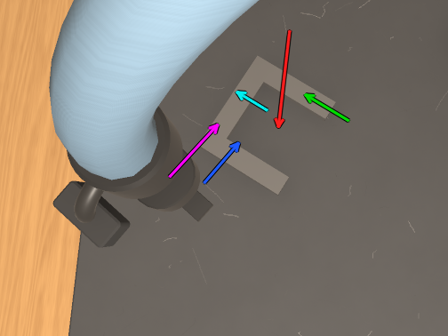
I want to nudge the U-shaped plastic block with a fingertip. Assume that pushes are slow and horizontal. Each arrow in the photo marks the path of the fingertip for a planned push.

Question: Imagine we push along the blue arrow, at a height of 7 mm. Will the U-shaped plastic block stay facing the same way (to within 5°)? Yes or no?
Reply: Yes
